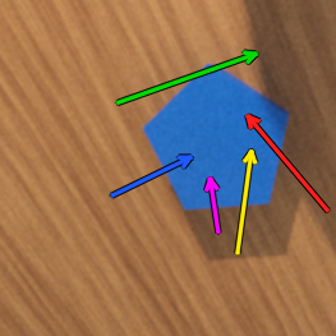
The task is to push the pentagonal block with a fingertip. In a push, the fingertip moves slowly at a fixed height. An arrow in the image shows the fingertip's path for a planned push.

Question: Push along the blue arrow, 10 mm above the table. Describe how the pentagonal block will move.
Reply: It slides along with almost no turn.
